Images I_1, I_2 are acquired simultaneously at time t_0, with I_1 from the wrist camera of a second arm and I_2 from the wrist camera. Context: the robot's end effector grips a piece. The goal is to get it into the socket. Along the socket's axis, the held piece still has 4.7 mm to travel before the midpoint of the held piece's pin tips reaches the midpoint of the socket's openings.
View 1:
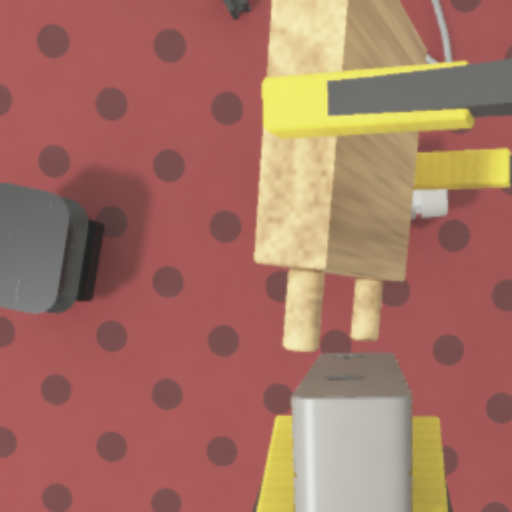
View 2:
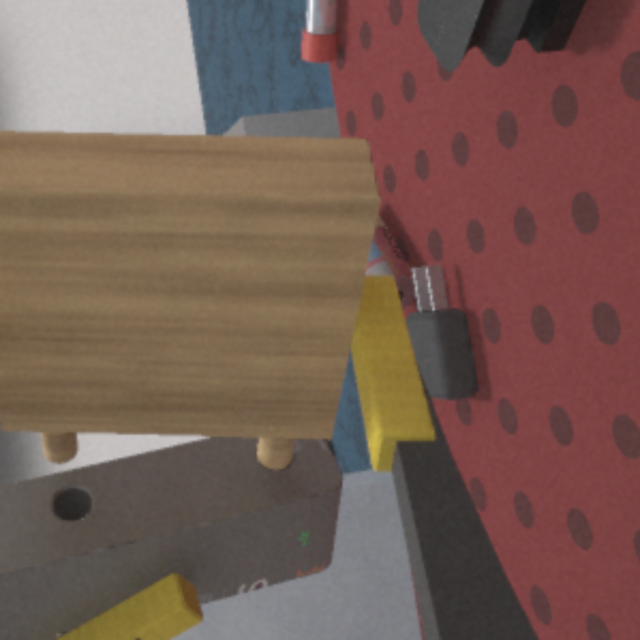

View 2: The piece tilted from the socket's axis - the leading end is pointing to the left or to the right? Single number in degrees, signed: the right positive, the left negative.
-1
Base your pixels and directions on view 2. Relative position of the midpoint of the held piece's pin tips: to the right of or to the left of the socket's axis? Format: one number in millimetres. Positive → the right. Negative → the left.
-1.6
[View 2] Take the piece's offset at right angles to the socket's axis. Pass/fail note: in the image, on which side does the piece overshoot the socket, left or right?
Left
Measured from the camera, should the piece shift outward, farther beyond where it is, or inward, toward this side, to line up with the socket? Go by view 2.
Inward
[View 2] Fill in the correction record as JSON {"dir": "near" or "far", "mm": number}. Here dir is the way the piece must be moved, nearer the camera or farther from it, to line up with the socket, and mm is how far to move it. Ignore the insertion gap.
{"dir": "near", "mm": 1.8}
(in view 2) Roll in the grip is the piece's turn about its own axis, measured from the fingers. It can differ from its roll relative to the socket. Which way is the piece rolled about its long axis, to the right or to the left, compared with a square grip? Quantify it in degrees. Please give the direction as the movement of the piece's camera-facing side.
0 deg
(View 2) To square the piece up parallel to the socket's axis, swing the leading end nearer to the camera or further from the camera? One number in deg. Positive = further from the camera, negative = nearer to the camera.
-6
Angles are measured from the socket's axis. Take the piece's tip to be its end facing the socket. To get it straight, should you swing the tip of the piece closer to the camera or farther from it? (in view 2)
closer
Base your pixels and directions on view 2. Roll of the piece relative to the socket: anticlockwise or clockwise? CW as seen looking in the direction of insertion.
clockwise
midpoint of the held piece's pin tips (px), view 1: [336, 344]
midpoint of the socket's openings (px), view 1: [347, 365]
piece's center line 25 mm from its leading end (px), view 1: [346, 224]
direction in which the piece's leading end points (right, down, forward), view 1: [-0.10, 0.99, 0.13]
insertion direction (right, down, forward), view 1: [0.01, 0.99, 0.13]
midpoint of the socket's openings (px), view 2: [176, 477]
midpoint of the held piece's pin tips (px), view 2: [167, 453]
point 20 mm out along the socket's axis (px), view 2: [174, 404]
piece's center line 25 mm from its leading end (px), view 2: [168, 368]
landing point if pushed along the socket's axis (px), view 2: [168, 469]
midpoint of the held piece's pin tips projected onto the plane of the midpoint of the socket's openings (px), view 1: [336, 366]
